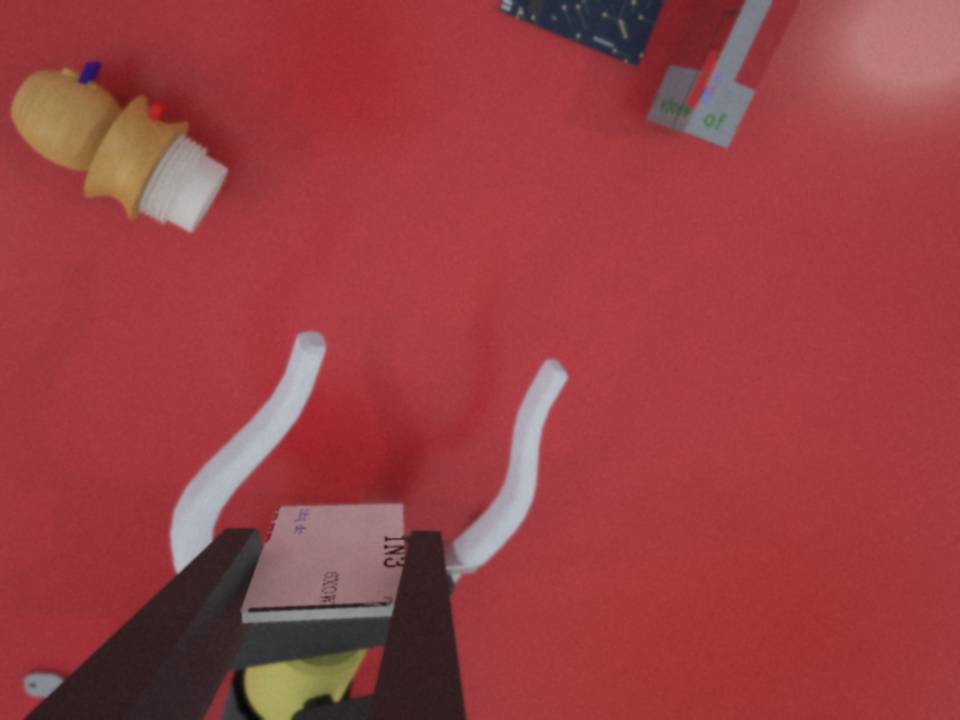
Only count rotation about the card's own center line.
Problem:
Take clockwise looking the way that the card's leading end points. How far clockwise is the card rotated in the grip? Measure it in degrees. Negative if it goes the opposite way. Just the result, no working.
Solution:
+2
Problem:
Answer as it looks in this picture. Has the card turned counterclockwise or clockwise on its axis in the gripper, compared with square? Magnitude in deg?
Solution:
2° clockwise
